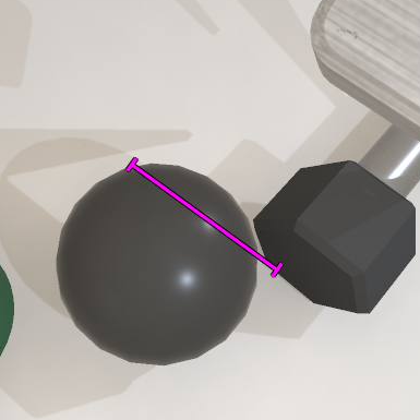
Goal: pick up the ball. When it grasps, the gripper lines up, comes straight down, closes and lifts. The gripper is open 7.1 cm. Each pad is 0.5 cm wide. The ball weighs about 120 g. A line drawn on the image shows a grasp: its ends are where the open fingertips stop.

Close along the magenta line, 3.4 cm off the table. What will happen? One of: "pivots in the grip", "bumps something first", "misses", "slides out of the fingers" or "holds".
slides out of the fingers
